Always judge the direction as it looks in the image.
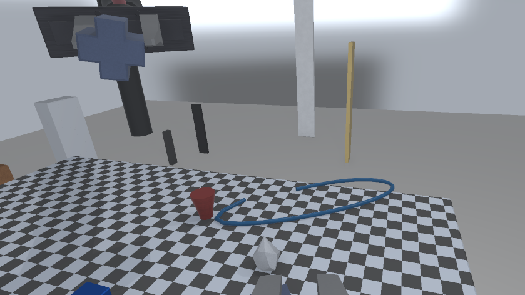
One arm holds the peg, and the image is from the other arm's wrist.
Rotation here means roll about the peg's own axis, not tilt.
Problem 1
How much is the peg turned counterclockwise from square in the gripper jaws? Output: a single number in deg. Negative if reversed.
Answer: -10
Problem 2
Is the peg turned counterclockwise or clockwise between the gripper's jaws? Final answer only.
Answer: clockwise
